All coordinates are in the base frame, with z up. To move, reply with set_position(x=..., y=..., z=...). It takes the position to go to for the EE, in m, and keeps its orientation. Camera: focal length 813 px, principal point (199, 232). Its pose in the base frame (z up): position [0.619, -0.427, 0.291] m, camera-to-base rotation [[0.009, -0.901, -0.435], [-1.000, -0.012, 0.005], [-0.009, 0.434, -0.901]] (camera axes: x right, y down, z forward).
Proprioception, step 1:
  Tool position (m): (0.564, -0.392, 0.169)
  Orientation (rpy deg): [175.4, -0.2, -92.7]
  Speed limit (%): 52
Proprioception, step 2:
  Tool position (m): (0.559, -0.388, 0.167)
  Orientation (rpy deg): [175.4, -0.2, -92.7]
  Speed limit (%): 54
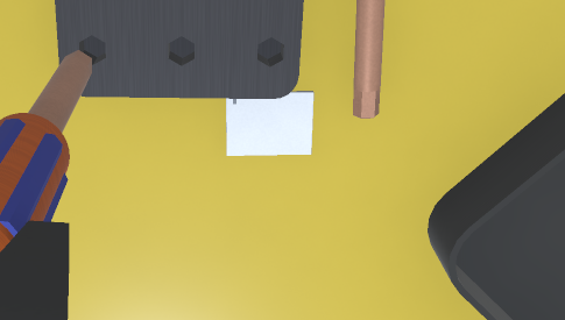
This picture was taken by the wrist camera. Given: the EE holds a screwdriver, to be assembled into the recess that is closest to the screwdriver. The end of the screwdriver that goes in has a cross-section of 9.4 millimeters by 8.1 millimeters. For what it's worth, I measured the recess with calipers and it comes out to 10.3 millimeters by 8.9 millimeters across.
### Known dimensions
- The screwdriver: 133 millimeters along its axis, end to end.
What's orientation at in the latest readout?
[175.4, -0.2, -92.7]
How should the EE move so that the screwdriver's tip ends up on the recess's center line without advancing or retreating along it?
set_position(x=0.556, y=-0.388, z=0.167)
